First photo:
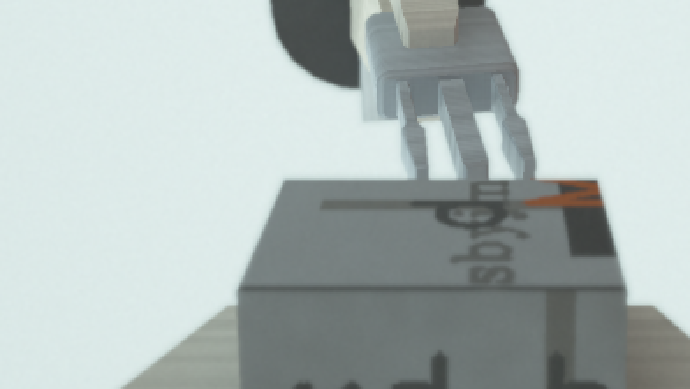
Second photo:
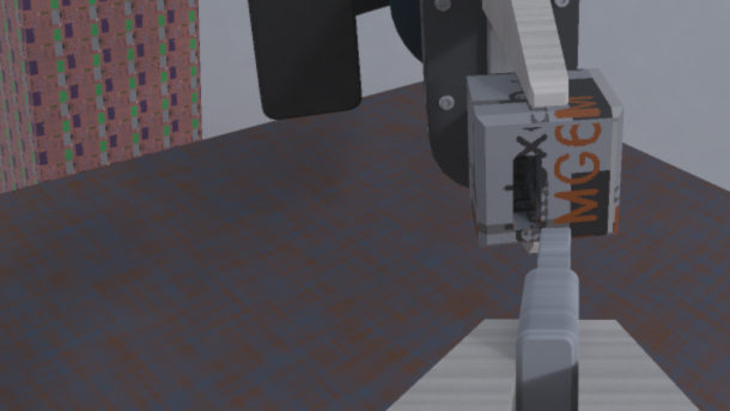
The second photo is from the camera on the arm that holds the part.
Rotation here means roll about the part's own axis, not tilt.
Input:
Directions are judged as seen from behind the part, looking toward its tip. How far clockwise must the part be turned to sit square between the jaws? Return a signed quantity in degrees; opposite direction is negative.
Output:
0

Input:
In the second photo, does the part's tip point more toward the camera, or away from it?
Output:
away
